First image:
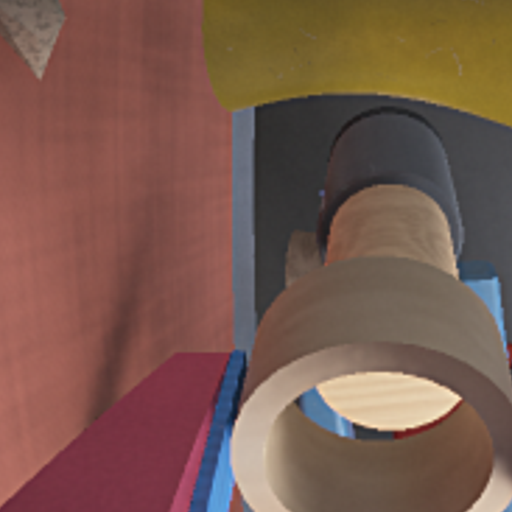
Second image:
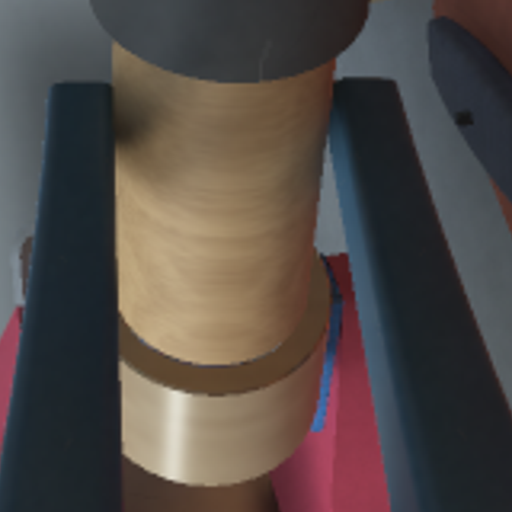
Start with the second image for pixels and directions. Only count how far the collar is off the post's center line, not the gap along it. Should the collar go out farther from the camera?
No
